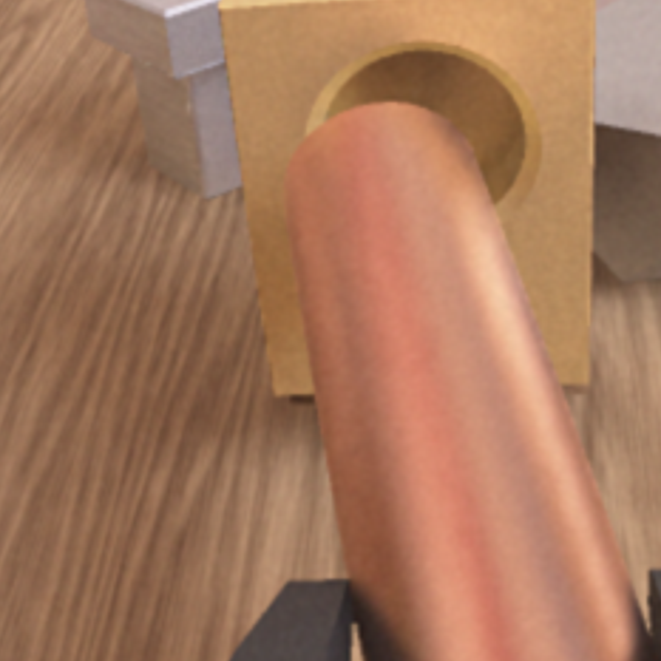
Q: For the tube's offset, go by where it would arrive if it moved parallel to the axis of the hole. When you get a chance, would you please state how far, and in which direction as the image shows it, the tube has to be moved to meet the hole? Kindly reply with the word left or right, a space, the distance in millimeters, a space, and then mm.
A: right 5.0 mm
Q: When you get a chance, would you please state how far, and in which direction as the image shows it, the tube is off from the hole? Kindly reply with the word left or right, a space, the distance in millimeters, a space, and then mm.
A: left 5.0 mm
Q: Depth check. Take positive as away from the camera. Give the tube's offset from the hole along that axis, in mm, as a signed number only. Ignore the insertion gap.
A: +0.7
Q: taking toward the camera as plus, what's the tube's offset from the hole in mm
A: -0.7 mm
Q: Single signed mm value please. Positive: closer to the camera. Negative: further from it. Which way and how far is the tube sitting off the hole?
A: -0.7
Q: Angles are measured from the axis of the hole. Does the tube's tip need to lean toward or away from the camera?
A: It needs to lean away from the camera.
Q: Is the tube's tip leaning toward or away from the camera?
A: It's leaning toward the camera.
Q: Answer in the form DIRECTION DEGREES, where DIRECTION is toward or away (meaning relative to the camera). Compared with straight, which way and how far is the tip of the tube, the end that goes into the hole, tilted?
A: toward 4
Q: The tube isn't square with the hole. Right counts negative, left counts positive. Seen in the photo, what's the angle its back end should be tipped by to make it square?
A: 11°
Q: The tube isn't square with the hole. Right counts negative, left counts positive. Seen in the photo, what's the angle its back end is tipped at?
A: -11°
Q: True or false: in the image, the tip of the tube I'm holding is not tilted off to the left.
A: False
